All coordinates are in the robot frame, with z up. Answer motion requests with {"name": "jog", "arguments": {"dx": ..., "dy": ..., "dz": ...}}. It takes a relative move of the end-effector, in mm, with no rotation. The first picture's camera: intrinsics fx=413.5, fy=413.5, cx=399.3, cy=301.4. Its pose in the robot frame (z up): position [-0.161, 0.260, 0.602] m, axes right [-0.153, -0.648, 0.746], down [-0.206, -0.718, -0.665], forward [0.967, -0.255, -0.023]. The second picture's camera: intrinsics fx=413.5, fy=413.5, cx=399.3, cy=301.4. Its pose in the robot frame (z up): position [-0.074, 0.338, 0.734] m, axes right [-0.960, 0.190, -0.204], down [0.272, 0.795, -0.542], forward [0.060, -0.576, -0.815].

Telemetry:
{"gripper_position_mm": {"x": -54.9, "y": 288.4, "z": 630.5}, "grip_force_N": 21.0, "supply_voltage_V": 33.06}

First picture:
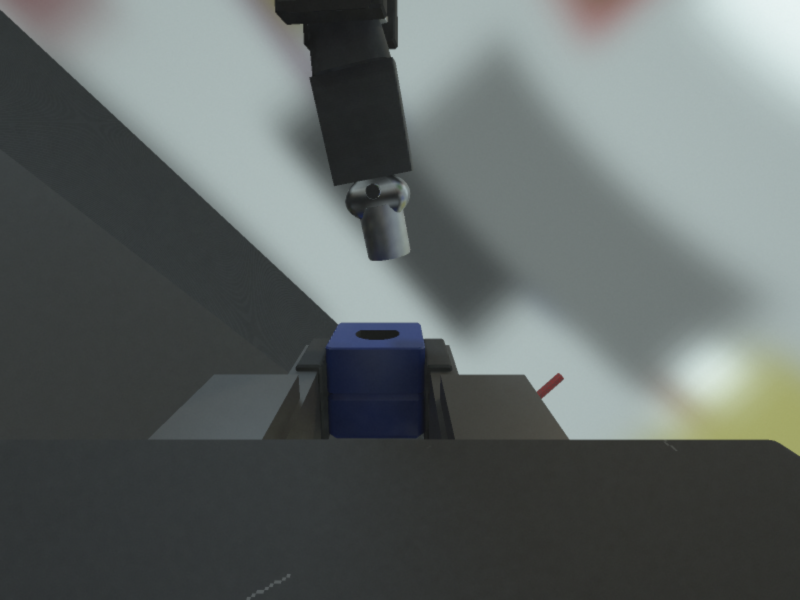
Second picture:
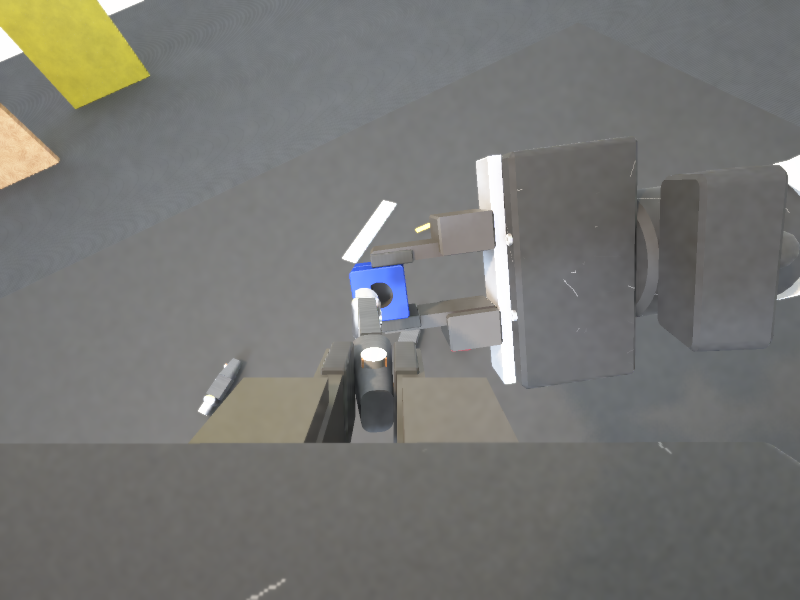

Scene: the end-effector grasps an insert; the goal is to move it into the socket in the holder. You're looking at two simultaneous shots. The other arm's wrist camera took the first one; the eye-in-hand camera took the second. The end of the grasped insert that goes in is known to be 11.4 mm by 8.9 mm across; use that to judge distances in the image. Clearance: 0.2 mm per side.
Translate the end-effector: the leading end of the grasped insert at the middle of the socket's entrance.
{"name": "jog", "arguments": {"dx": -4.4, "dy": -12.6, "dz": -16.1}}
